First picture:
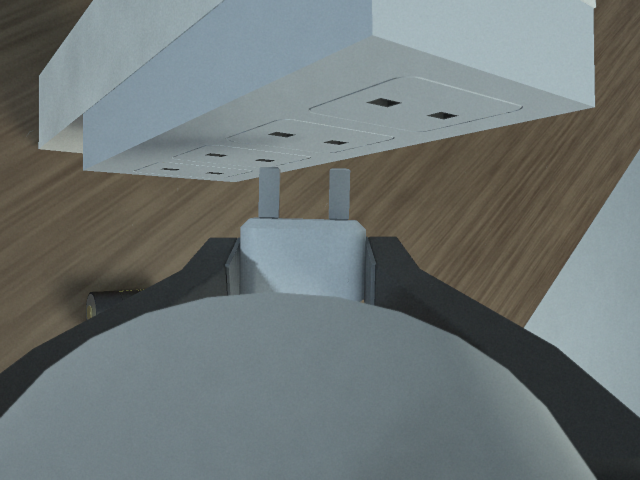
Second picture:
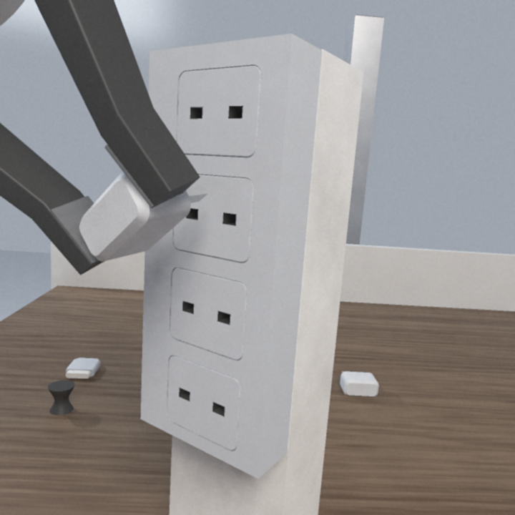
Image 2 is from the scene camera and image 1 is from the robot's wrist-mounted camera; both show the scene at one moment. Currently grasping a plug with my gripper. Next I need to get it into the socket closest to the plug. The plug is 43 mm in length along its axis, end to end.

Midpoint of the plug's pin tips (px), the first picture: (304, 168)
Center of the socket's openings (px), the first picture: (309, 138)
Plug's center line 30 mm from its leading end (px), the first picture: (302, 262)
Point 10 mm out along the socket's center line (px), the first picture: (310, 169)
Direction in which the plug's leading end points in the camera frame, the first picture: [0.02, -1.00, -0.06]
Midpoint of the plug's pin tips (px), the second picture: (186, 207)
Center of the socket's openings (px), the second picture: (210, 216)
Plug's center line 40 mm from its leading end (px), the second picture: (113, 219)
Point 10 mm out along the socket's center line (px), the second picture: (195, 217)
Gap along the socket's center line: 10.5 mm
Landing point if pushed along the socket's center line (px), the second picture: (202, 206)
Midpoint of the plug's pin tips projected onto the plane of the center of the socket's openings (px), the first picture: (304, 134)
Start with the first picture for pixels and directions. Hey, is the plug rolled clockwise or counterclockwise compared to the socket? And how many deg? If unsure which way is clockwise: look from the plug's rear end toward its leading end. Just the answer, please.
Counterclockwise, 38°
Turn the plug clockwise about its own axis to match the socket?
Yes
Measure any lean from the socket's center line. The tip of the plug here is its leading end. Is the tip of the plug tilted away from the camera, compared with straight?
No
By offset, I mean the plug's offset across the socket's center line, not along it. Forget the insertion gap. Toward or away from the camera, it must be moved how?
Away from the camera
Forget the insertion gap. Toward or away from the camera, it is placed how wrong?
Too much toward the camera
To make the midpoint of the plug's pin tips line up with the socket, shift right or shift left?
Right
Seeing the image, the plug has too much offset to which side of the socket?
The left
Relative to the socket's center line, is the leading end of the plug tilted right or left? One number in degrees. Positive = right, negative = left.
+2
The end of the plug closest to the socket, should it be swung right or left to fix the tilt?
It should be swung left.
